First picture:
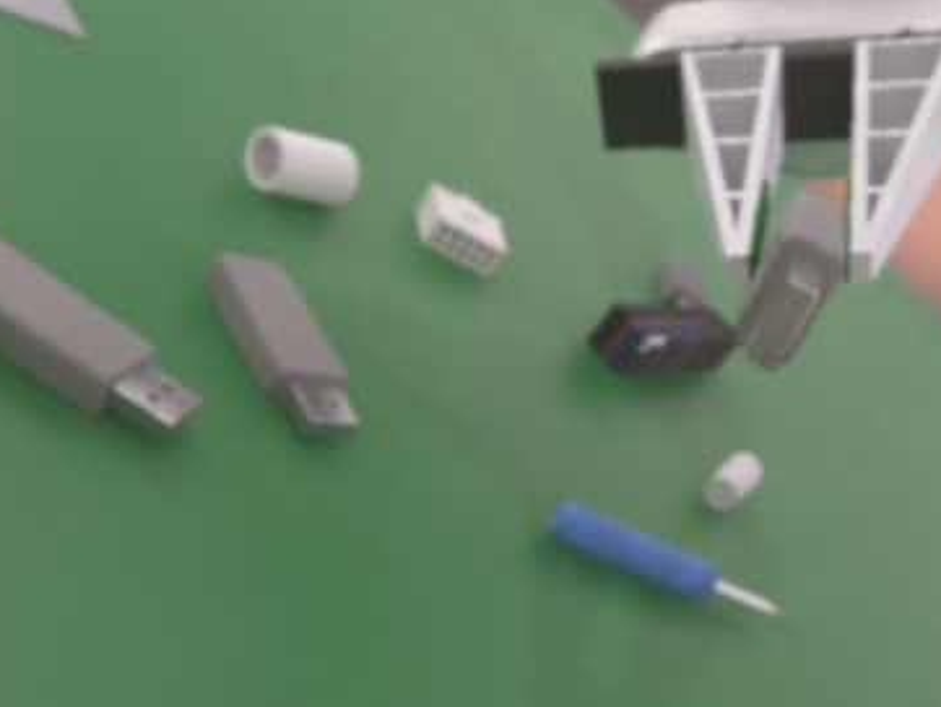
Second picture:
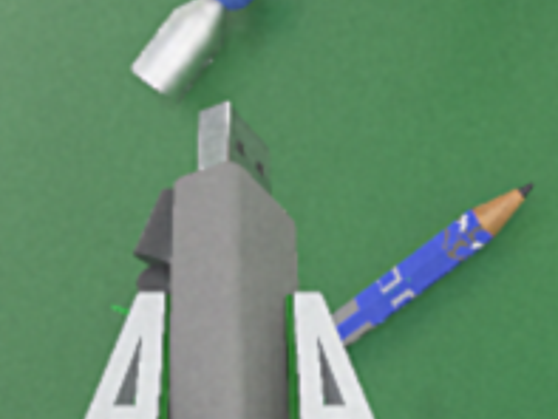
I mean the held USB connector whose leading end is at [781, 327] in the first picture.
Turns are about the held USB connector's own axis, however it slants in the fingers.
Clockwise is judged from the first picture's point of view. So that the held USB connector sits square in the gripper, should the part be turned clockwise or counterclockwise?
counterclockwise
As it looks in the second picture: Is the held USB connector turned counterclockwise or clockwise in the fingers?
counterclockwise
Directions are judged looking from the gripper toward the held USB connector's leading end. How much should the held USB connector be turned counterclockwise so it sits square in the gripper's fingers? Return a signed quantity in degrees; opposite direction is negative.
-30
